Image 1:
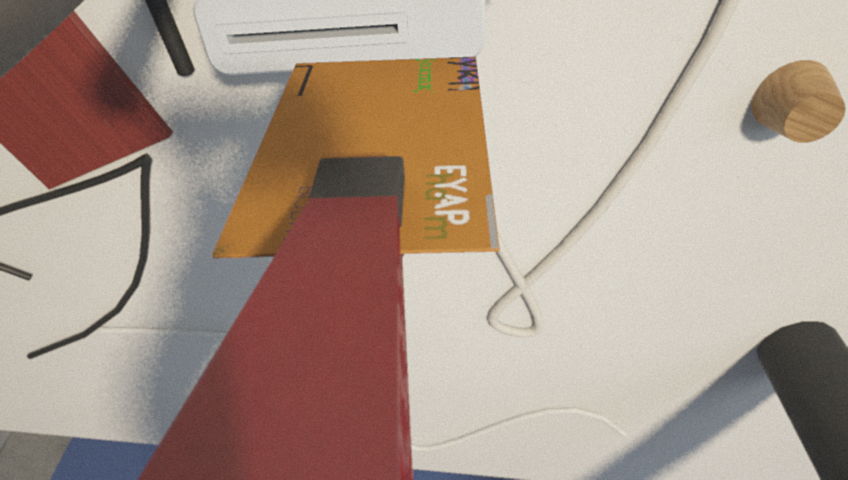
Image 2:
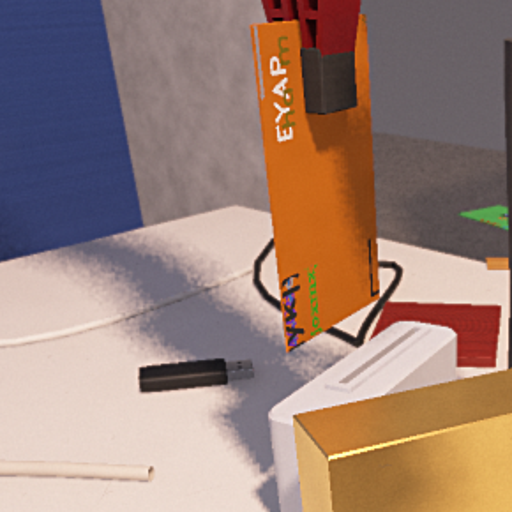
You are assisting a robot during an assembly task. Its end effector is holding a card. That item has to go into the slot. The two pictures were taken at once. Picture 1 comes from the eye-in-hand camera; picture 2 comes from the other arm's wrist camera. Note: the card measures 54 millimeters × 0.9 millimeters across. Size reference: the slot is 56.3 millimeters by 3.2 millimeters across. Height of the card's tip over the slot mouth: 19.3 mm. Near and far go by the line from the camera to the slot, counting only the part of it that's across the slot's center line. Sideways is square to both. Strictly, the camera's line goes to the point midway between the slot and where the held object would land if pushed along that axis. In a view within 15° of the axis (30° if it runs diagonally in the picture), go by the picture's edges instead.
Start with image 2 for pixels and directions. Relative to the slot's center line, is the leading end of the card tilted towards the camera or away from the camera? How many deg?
0 deg
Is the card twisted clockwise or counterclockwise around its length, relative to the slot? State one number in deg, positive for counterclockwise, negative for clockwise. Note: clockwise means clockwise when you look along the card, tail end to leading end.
-1
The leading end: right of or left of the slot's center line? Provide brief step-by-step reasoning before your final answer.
Leading end at (336,323), slot at (382,353)
Gap along the axis ≈ 19.3 mm
Pushed straight in, it lands at (340,378)
Its miss has a component of 43.3 px left
Scale that way ≈ 2.92 px/mm
Offset = 43.3 / 2.92 = 14.8 mm
Final answer: Left
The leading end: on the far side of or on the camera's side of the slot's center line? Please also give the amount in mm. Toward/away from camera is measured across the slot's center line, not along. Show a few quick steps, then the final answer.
Image 2: leading end at (336,323), slot at (382,353)
Image 1: leading end at (385,60), slot at (312,33)
Let g be the gap along the axis, d the offset away from image 2's camera, and s the offset to the right in image 2
s ≈ -14.8 mm
In image 2 it looks 9.9 mm out along the axis: 0.92 g + 0.38 d + 0.01 s = 9.9
In image 1 it looks -2.9 mm out along the axis: 0.41 g + 0.82 d - 0.4 s = -2.9
Solving: g = 19.4 mm, d = -20.4 mm
Final answer: Camera's side, 20.4 mm
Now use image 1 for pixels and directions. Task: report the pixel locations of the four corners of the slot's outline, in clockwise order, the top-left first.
(225,34), (397,23), (398,33), (228,44)
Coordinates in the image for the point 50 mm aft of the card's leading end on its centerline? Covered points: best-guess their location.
(371,150)
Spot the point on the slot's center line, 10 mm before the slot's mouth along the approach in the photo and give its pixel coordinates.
(306,46)
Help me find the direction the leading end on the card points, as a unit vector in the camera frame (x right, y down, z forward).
[0.02, -0.65, 0.76]
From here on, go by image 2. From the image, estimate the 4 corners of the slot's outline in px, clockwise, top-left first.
(337,382), (414,326), (421,328), (346,384)
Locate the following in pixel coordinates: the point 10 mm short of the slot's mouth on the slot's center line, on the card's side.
(381,326)
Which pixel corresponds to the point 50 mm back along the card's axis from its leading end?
(324,159)
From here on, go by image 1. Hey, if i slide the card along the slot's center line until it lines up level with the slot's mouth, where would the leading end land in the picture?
(389,35)
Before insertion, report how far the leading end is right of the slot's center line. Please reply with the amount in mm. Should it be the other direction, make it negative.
23.7
